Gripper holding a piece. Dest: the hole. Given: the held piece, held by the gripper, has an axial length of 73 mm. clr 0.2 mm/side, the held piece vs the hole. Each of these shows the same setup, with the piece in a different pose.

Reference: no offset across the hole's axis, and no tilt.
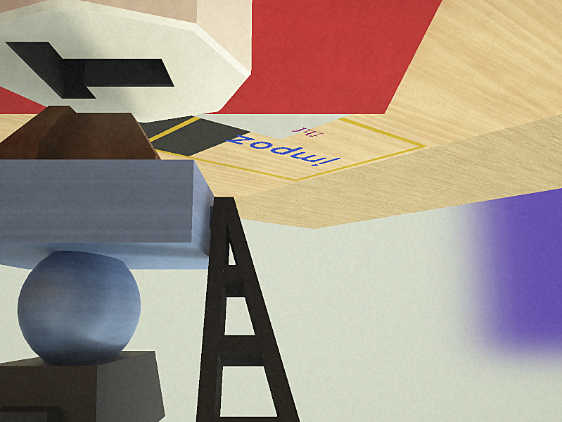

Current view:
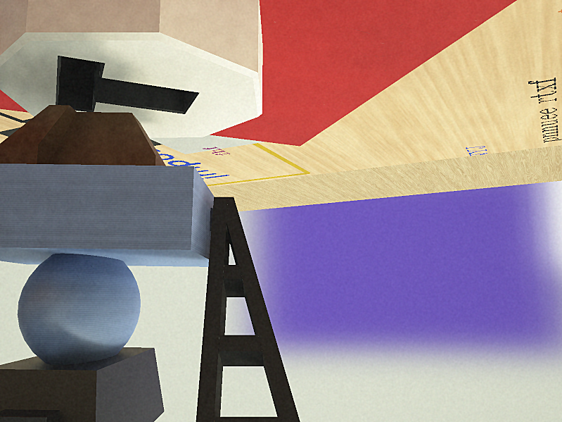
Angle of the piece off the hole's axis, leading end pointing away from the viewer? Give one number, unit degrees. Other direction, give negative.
-2
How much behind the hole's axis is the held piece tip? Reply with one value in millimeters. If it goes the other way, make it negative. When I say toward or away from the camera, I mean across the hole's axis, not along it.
-0.3
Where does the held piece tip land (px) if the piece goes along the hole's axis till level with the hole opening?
[101, 91]

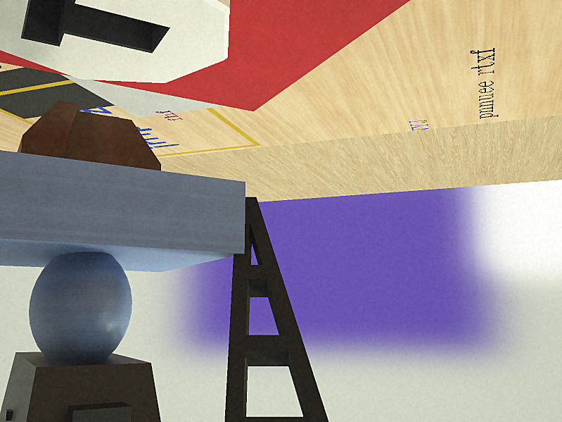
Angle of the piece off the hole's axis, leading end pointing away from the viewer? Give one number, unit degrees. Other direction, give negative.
0
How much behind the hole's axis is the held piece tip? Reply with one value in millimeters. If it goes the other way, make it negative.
0.0
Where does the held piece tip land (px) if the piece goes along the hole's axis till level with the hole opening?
[97, 25]

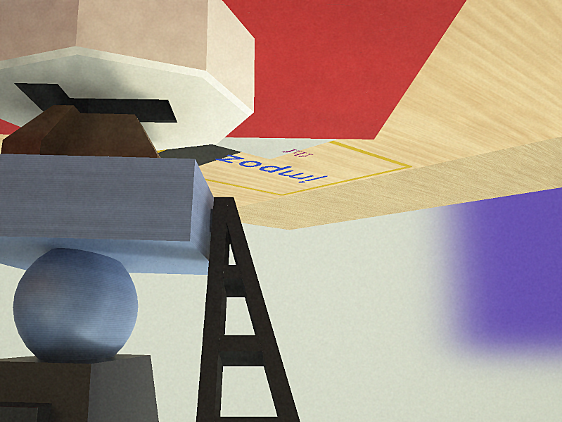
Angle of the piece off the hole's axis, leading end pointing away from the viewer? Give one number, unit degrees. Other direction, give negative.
+1
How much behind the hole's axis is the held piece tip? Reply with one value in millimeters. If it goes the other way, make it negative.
-2.7
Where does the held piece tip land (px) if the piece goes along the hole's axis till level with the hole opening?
[104, 106]

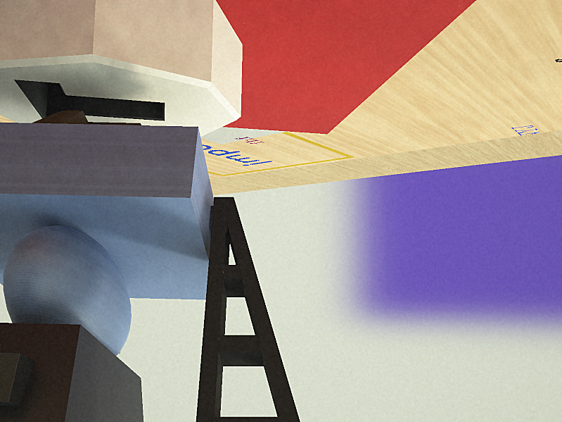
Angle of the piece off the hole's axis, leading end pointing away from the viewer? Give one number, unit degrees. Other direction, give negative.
+19
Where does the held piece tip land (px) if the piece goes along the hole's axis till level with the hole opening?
[110, 108]

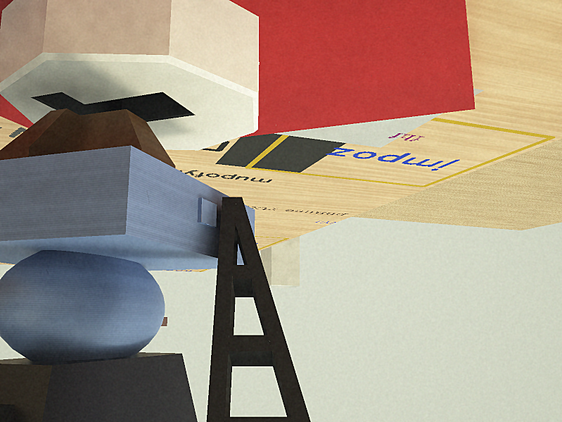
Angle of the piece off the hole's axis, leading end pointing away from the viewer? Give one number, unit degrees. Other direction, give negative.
0
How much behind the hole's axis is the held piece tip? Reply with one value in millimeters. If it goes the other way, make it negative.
-9.3
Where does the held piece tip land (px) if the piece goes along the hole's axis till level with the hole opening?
[107, 96]

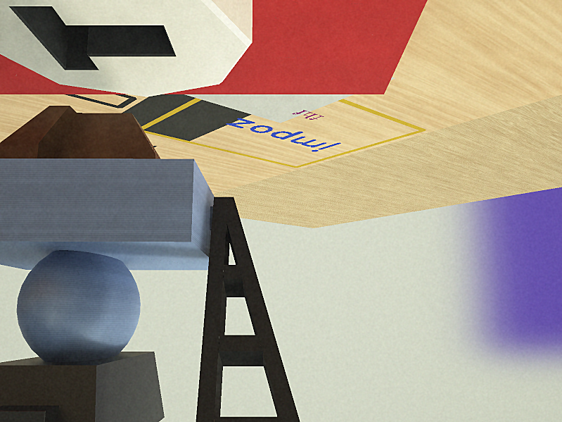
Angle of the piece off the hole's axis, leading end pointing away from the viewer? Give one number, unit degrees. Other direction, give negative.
0
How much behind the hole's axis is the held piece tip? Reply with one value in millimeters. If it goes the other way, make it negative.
+0.1
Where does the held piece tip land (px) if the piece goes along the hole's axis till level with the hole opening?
[104, 41]

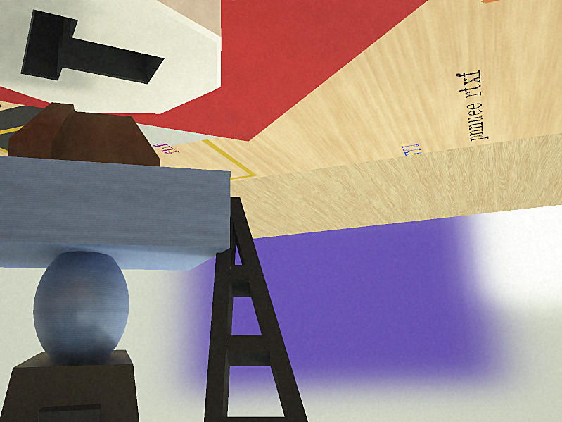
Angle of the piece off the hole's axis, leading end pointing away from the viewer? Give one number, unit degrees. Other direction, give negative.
-4
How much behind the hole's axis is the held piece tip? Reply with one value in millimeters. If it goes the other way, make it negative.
-6.0
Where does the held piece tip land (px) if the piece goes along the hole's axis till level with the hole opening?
[97, 47]
